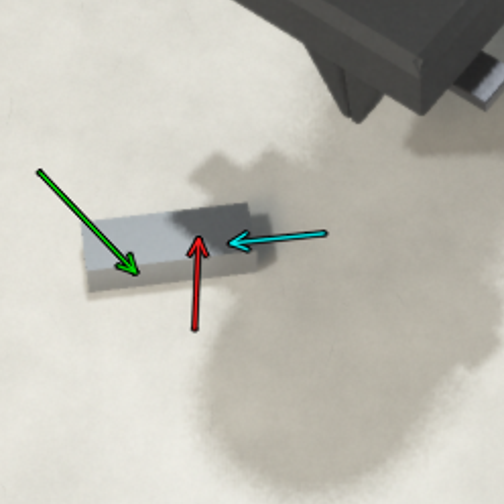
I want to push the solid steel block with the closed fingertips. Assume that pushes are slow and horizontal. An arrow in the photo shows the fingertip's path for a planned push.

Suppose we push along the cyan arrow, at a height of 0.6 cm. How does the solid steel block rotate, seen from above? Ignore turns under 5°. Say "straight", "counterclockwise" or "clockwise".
straight

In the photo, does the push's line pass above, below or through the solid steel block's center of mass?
Through it

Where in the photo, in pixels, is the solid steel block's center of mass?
(168, 247)

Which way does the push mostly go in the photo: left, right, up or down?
left
